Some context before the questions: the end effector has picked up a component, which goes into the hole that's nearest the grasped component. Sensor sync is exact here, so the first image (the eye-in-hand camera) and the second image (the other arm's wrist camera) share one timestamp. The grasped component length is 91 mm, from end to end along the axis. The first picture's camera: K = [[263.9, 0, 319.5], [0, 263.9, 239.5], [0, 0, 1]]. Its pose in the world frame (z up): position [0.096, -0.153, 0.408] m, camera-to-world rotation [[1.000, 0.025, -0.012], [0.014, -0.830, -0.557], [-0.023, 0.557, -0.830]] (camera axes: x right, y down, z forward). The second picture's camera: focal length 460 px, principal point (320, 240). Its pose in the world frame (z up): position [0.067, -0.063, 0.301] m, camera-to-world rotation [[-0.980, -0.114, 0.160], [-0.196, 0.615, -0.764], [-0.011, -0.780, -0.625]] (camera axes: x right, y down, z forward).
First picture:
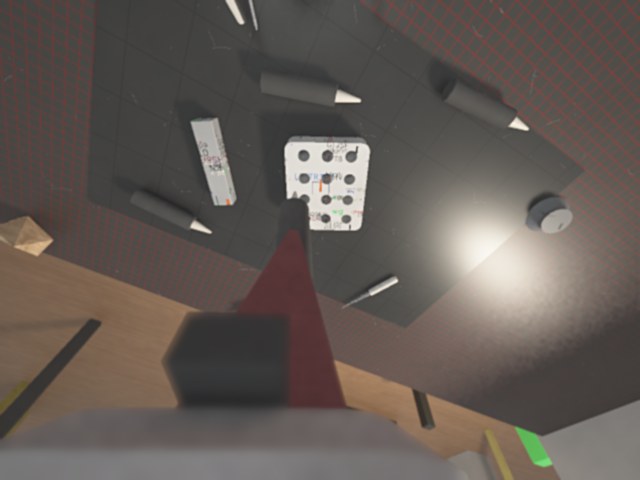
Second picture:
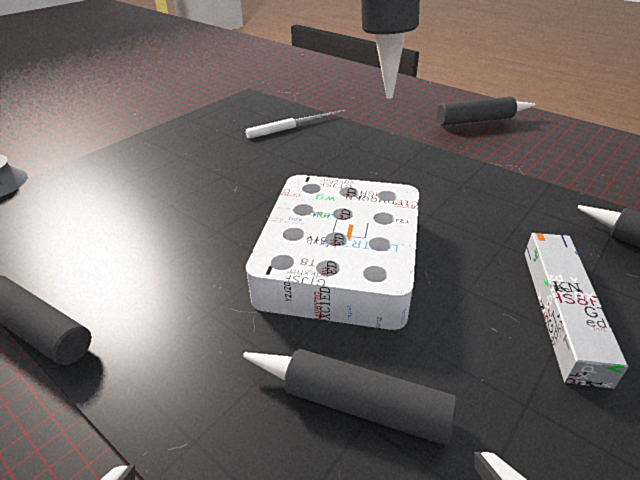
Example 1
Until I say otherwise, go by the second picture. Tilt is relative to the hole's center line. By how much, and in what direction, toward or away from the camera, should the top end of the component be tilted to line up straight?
5° toward the camera

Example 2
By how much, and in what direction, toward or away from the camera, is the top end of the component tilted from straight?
5° away from the camera

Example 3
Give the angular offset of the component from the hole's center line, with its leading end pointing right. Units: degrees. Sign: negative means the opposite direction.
+5

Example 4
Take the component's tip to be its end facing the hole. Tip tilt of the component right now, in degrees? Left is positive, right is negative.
-5°
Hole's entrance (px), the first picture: (303, 155)
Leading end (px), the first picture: (295, 192)
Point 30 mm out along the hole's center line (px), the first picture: (301, 165)
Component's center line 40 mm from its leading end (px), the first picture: (294, 225)
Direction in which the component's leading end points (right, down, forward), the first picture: [-0.06, -0.62, 0.78]
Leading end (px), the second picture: (389, 97)
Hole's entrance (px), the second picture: (375, 273)
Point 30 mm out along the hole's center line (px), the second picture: (379, 224)
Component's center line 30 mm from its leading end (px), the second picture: (390, 6)
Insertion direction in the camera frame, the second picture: [0.01, 0.78, 0.63]
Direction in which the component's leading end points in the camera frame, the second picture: [0.08, 0.83, 0.55]
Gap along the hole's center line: 87.5 mm
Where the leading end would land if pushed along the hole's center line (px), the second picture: (374, 273)
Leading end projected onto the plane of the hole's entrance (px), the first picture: (304, 156)

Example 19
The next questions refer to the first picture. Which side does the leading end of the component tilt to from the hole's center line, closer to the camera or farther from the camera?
Closer

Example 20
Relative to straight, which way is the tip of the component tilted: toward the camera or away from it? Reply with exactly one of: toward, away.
toward
